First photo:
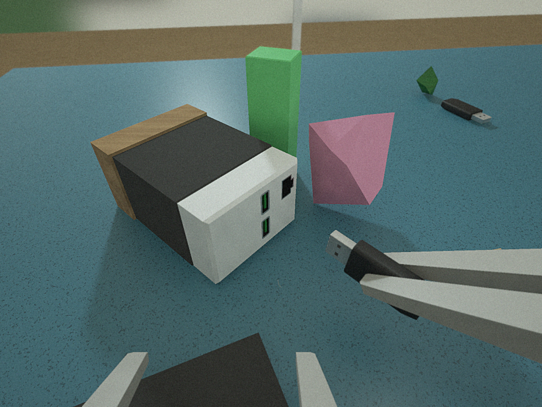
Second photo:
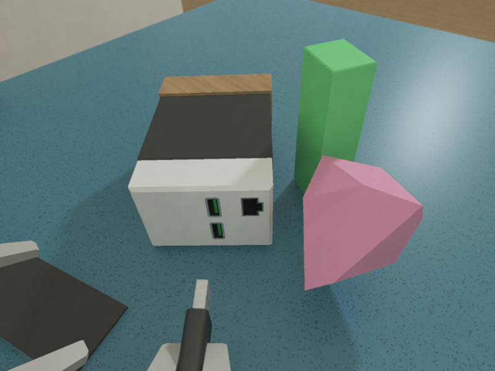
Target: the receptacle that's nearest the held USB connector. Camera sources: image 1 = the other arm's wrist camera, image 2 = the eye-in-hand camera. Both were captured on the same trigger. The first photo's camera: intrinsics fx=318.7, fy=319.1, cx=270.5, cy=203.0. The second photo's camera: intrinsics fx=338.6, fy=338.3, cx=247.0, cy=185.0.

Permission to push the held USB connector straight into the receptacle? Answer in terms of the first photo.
No. Tilt the held USB connector's tail end 4° toward the top of the picture and 3° to the near side, pivoting on its leading end. Twist it 2° counterclockwise, as seen from its tail end. Then slide it straight in.
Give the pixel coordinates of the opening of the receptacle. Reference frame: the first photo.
(265, 202)
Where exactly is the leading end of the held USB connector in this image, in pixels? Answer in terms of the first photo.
(330, 240)
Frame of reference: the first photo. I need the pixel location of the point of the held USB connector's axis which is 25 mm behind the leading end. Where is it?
(377, 273)
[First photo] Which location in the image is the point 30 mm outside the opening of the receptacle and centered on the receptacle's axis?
(311, 229)
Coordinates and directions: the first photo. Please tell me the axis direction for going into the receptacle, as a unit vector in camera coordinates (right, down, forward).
[-0.75, -0.43, 0.50]
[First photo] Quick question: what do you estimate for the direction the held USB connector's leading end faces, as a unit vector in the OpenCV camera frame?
[-0.73, -0.51, 0.46]
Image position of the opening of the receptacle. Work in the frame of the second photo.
(213, 207)
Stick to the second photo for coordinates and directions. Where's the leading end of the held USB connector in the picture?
(204, 285)
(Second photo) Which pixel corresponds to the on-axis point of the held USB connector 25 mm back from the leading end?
(194, 354)
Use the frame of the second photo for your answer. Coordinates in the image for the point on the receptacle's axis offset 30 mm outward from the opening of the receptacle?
(206, 262)
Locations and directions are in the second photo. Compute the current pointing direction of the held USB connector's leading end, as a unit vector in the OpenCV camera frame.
[0.04, -0.77, 0.64]
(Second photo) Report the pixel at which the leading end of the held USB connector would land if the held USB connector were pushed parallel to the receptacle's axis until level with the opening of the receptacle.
(213, 207)
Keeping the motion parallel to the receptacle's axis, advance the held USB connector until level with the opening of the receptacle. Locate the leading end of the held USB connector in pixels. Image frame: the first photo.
(265, 202)
